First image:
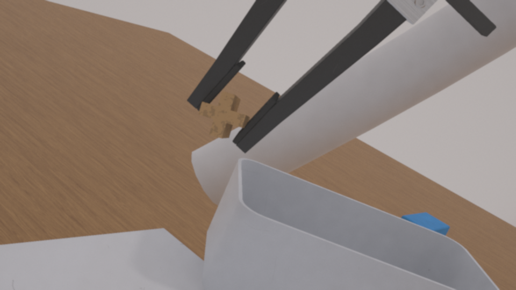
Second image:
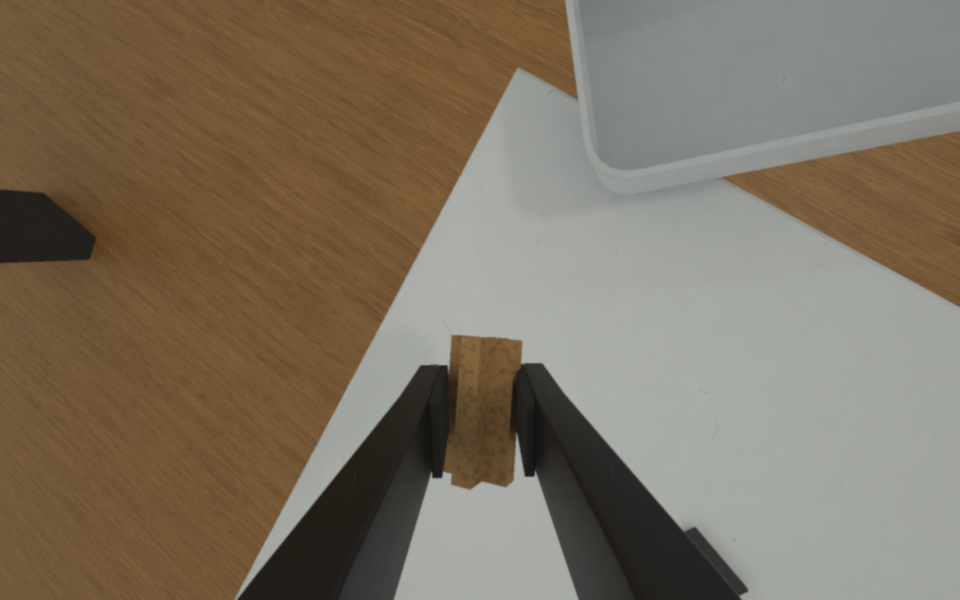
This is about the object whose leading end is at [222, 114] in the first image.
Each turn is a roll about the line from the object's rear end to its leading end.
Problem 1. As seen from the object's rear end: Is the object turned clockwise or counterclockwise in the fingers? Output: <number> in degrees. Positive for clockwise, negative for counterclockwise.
26
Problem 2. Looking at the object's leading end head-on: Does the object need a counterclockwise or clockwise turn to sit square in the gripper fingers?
clockwise
